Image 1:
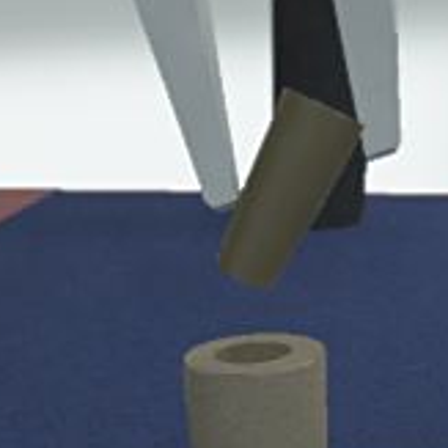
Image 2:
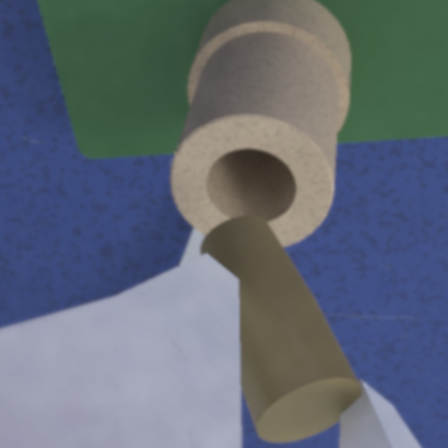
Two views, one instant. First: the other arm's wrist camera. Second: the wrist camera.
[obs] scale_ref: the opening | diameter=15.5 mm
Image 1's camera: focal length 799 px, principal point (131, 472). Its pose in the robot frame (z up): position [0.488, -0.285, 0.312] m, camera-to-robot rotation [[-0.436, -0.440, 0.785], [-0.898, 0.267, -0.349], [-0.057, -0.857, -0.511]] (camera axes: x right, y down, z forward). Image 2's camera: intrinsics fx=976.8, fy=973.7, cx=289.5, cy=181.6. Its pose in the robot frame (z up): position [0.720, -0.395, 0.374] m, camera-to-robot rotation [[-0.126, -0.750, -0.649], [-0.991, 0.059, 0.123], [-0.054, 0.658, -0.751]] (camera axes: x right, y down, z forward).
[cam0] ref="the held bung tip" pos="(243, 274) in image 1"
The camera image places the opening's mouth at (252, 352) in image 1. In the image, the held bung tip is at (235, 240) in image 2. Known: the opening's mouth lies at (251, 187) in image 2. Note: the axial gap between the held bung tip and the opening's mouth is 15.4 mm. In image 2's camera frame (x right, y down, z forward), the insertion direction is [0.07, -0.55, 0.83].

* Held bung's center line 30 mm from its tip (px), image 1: (320, 115)
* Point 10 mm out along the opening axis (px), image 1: (249, 302)
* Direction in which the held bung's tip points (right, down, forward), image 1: [-0.38, 0.80, 0.47]
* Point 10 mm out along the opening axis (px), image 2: (244, 221)
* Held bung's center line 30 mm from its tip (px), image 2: (306, 402)
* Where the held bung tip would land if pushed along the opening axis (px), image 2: (246, 186)
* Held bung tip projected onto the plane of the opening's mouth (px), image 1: (248, 353)
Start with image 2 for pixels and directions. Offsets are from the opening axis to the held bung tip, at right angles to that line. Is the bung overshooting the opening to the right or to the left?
left
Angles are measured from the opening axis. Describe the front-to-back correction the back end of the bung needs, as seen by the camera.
Leaning toward the camera
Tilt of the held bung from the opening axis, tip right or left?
Left
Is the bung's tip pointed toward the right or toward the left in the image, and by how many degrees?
Toward the left, 27°
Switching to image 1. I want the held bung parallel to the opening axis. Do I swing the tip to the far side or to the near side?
Near side
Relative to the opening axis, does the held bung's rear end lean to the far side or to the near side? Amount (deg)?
Near side, 3°
